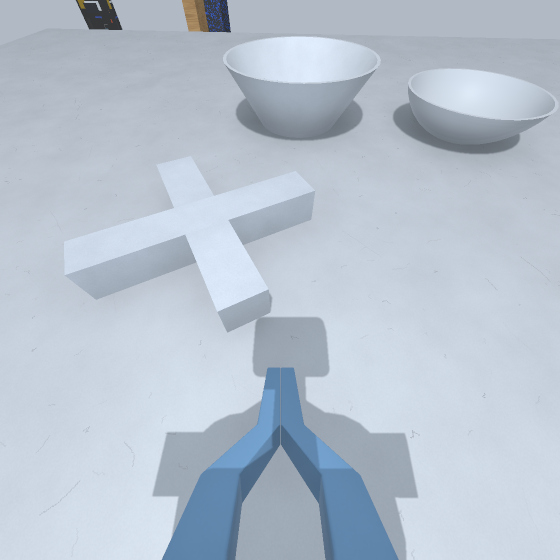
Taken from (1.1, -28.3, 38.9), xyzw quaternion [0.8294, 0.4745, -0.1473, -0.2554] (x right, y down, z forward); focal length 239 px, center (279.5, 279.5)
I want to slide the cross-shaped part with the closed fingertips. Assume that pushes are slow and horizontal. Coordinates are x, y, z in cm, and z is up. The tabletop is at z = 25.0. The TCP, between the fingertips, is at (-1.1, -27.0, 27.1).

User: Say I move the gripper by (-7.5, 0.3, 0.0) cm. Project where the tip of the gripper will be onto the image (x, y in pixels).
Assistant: (224, 265)

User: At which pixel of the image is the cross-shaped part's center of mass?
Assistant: (205, 229)

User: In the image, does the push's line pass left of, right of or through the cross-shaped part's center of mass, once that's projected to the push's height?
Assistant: Through it

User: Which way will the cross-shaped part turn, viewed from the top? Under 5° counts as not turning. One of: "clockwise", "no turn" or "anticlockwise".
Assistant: no turn

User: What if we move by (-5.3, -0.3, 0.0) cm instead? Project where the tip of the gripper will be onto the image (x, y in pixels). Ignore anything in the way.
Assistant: (228, 296)

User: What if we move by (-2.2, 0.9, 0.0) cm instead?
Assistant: (273, 329)
